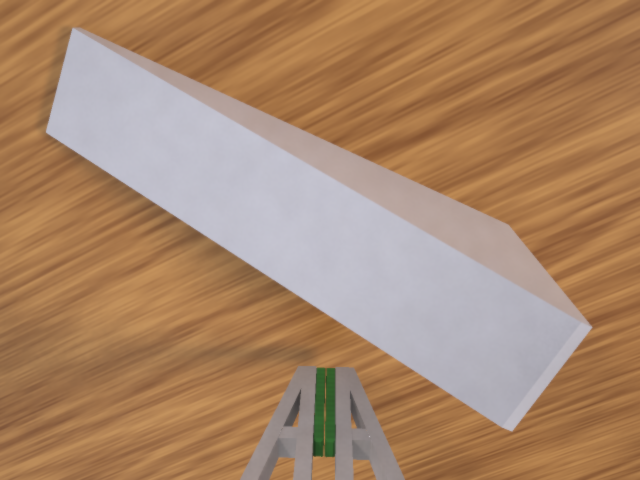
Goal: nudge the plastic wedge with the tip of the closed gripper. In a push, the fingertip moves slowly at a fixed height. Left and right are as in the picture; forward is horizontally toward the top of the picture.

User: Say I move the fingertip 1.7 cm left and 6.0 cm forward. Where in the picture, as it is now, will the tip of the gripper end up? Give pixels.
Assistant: (239, 120)

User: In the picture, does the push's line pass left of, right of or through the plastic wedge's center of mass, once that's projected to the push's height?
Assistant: Left of it

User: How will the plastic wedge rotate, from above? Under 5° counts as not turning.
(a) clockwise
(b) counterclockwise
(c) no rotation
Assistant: a
